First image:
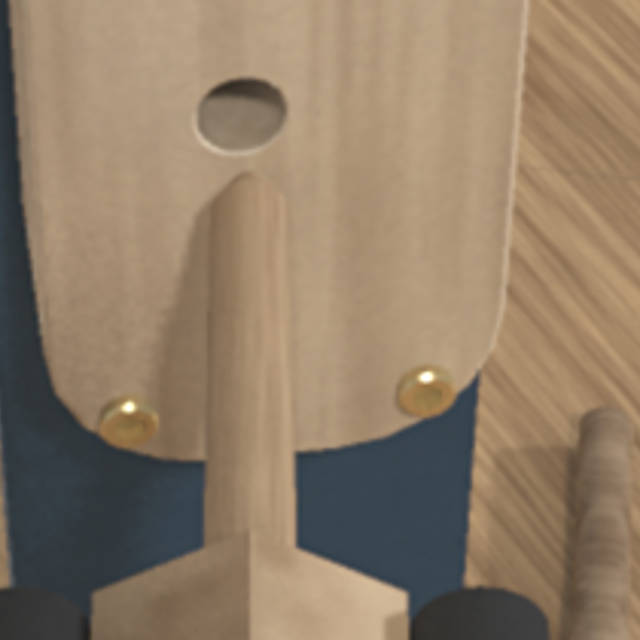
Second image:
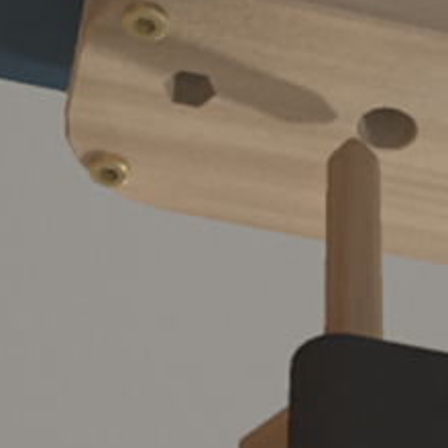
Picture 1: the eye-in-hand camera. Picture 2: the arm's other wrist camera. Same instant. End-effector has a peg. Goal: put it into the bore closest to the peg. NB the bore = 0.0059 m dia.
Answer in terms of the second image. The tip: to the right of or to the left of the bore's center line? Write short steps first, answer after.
Tip at x=353, y=146, bore at x=385, y=130
Gap along the axis ≈ 2.9 mm
Pushed straight in, it lands at x=354, y=124
Its miss has a component of 31.6 px left
Scale that way ≈ 10.26 px/mm
Offset = 31.6 / 10.26 = 3.1 mm
=> left
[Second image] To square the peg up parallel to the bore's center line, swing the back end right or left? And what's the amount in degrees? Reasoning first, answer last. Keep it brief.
Tip at x=353, y=146
20 mm back along its center line: x=353, y=287
If it were straight, that would be at x=346, y=309
The difference has a component of 7.0 px right
At about 11.27 px/mm, that's 7.0 / 11.27 = 0.6 mm
Its back end leans asin(0.6 / 20) = 2° that way, so its tip points left
=> 2 deg left
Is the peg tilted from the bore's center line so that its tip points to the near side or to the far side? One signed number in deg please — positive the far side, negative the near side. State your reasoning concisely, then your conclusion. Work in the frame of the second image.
If it were straight, the peg would be seen about 47° from end-on
It's seen about 38° from end-on
Its back end leans 47 - 38 = 9° to the near side, so its tip points to the far side
=> +9
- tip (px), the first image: x=249, y=183
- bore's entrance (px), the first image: x=241, y=117
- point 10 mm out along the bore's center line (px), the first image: x=265, y=213
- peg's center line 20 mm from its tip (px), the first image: x=249, y=394
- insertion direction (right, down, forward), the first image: [-0.15, -0.65, 0.75]
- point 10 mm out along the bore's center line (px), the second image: x=383, y=206
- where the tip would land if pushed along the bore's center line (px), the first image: x=243, y=155
